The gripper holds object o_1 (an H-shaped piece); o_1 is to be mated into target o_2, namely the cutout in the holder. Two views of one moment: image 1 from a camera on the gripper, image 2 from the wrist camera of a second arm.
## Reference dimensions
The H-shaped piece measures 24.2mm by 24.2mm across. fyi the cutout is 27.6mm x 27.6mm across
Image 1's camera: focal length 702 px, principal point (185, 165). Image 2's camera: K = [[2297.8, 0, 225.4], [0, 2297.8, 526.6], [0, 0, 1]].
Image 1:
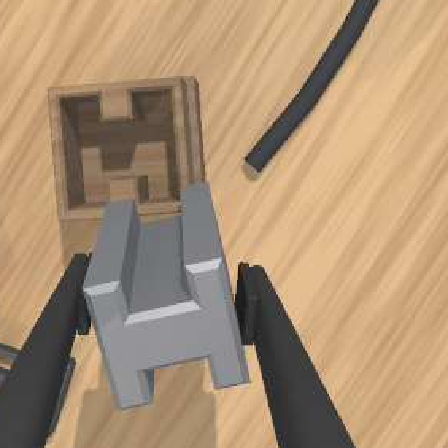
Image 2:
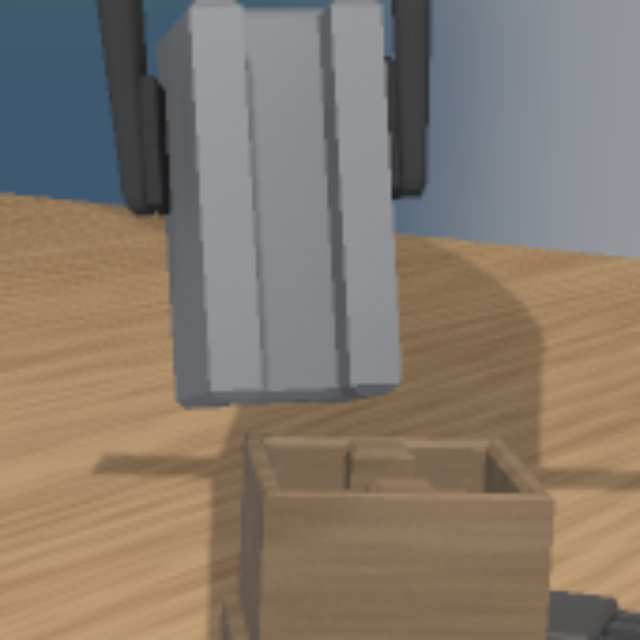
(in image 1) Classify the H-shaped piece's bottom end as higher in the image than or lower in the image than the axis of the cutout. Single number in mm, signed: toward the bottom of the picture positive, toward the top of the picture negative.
21.1
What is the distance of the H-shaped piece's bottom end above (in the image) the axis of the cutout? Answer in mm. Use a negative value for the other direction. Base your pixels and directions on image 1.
-21.1
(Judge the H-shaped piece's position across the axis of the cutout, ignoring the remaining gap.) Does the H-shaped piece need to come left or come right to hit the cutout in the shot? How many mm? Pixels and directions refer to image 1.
Left, 12.6 mm
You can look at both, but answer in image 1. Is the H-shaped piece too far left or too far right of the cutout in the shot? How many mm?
Right, 12.6 mm
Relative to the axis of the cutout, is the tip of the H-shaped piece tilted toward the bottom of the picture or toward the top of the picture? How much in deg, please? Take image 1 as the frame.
13° up
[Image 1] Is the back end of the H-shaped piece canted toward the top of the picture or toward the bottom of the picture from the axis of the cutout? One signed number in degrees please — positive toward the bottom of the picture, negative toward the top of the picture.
13
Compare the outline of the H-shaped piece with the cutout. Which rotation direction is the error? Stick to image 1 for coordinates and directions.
Counterclockwise
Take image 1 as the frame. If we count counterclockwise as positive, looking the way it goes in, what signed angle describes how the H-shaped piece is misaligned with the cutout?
8°
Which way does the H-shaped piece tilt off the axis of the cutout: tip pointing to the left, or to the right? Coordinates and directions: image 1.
Left
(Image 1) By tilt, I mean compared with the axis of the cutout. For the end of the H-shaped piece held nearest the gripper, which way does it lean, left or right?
right
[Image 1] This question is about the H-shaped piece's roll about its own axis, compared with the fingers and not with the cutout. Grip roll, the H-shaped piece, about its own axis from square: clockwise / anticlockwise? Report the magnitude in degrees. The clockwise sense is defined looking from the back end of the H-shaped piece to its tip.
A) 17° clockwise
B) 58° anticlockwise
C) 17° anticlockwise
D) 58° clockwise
C
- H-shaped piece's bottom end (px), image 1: (169, 238)
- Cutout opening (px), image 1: (118, 149)
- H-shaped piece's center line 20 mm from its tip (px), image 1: (168, 271)
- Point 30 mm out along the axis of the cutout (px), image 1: (93, 151)
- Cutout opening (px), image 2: (391, 463)
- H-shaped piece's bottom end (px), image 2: (285, 401)
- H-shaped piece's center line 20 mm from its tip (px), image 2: (277, 245)
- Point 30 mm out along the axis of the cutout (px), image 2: (404, 211)
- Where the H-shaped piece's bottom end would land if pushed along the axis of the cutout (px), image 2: (284, 425)
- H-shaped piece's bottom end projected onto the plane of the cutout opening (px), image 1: (170, 236)
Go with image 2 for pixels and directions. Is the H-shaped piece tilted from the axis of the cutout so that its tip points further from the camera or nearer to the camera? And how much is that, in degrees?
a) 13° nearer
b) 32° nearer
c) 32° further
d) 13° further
a
